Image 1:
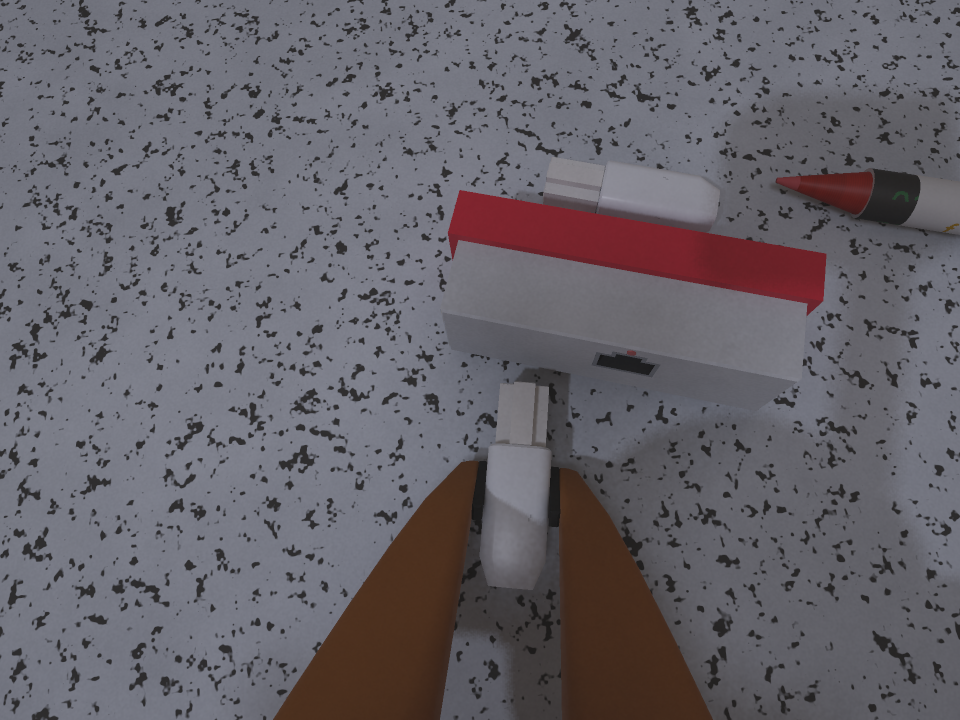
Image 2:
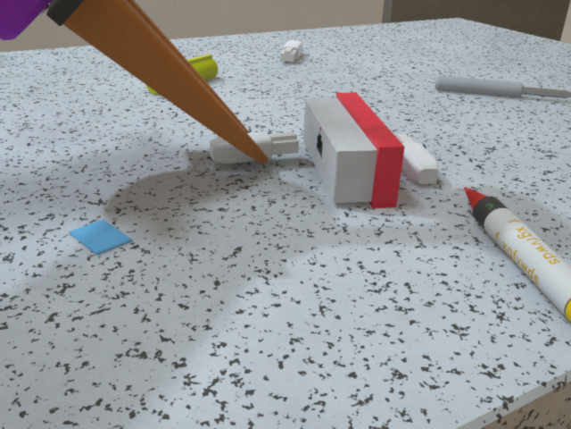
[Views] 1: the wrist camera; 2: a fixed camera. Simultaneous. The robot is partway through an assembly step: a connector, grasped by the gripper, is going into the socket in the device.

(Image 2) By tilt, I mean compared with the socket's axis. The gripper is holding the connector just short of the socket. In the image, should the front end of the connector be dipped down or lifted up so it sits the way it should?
down

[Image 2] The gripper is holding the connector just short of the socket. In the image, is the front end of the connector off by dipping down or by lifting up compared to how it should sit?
up

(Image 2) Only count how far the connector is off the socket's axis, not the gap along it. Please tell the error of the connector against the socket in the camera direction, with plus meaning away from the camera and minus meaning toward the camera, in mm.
+23.0 mm

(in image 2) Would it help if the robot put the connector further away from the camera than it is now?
No

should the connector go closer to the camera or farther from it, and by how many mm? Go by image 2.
closer to the camera, 23.0 mm

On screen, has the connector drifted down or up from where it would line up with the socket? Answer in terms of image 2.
Up

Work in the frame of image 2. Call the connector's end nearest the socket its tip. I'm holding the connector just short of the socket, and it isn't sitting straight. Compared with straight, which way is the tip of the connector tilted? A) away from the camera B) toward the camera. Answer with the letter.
A

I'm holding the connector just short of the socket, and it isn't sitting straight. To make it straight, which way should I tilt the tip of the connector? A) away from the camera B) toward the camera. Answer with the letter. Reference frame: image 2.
B
